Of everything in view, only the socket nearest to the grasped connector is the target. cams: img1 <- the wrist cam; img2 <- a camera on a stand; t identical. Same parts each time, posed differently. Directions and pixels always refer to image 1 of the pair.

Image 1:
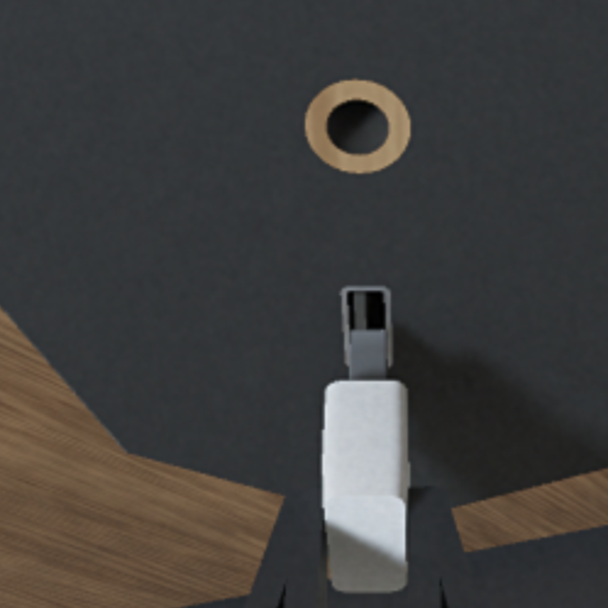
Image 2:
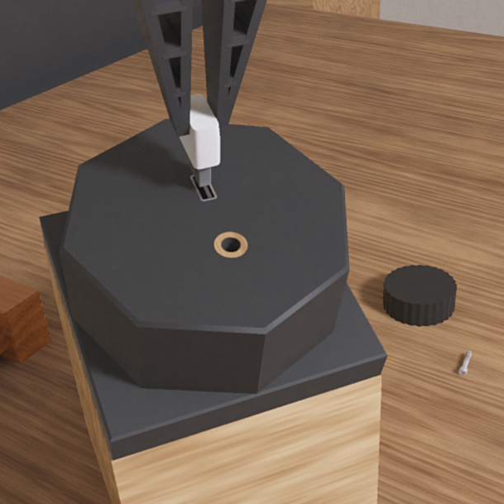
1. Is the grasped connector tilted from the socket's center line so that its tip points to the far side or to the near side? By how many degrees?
1° to the near side
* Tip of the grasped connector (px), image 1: [370, 364]
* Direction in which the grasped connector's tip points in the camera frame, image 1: [0.01, -0.78, 0.63]

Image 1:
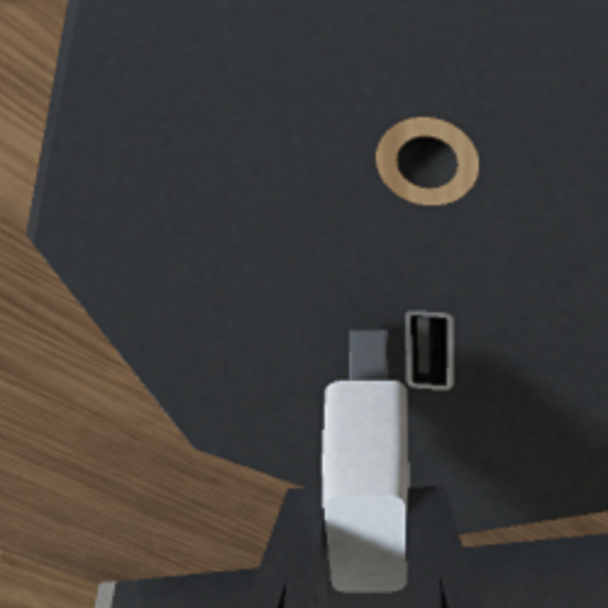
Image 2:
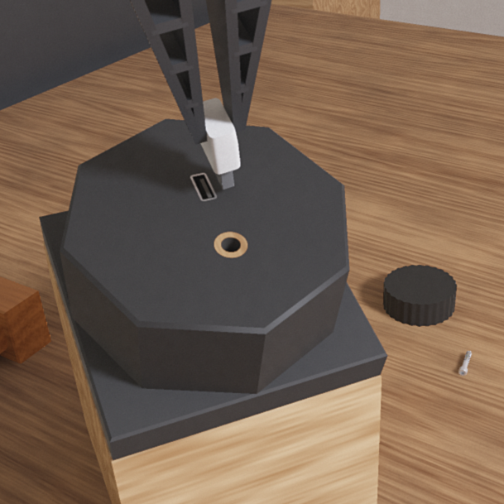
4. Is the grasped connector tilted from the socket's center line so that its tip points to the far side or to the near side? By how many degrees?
2° to the far side
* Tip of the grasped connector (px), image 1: [370, 364]
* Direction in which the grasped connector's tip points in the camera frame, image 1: [0.01, -0.78, 0.63]
